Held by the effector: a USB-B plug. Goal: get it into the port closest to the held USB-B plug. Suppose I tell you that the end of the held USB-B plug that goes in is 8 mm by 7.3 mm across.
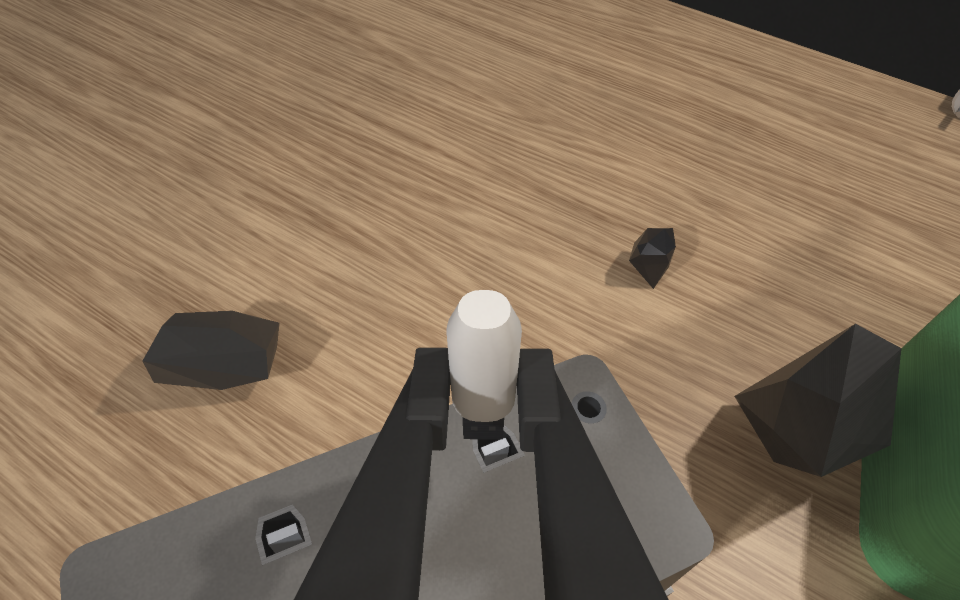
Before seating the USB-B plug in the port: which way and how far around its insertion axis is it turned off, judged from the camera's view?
clockwise 25°

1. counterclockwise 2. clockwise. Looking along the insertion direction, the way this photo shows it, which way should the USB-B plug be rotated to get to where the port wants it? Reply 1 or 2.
1

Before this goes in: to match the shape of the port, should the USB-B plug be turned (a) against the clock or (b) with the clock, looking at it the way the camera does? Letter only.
a

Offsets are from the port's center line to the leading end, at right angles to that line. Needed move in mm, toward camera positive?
-4 mm

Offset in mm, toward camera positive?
4 mm

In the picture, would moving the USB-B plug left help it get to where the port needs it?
No

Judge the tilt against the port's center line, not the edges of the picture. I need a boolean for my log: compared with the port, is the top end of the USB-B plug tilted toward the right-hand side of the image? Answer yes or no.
no
